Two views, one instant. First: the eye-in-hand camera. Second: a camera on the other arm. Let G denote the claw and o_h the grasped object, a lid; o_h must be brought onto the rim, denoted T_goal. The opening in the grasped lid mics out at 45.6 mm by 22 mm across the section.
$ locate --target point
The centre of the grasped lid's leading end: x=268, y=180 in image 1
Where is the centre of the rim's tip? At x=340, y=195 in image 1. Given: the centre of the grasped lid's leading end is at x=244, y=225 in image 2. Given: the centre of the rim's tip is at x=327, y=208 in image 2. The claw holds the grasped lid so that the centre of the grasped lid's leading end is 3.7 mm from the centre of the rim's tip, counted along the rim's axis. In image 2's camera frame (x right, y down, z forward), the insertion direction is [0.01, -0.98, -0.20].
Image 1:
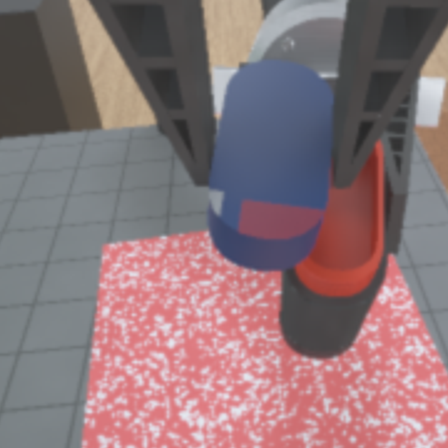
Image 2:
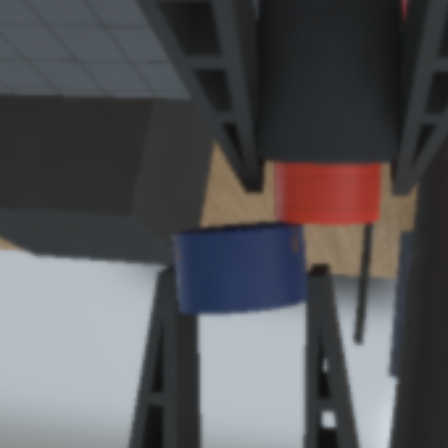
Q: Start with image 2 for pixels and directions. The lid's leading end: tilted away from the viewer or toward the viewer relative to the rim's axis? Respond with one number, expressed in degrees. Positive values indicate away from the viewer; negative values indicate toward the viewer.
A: +7

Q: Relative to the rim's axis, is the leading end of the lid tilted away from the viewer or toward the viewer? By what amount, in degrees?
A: Away, 7°

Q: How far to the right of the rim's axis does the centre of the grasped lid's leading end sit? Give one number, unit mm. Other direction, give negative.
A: -17.3

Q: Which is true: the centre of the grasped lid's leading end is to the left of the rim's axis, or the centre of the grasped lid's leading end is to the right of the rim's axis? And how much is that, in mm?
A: Left, 17.3 mm

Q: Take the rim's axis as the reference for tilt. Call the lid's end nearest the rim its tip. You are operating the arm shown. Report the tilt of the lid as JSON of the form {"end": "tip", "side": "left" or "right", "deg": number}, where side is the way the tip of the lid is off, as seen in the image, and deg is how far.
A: {"end": "tip", "side": "left", "deg": 4}

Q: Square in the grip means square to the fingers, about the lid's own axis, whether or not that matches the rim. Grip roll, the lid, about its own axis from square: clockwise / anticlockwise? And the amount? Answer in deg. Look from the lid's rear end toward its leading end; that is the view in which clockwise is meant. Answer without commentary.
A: Clockwise, 5°

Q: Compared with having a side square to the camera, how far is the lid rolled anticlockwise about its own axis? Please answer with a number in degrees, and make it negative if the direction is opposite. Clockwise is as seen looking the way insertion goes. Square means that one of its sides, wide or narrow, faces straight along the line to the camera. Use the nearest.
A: +6

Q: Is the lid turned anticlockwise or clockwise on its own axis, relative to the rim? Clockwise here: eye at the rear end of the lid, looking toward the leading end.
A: Clockwise
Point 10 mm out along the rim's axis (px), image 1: x=345, y=174
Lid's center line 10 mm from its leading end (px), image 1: x=272, y=154
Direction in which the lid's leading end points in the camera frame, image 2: [-0.07, -0.99, -0.08]
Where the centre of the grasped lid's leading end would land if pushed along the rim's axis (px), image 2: x=244, y=207
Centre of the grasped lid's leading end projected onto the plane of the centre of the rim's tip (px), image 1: x=268, y=188

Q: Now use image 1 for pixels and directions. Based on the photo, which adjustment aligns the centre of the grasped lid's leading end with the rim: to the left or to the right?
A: Right

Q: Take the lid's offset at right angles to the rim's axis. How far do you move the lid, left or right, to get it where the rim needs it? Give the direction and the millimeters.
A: 17.3 mm right
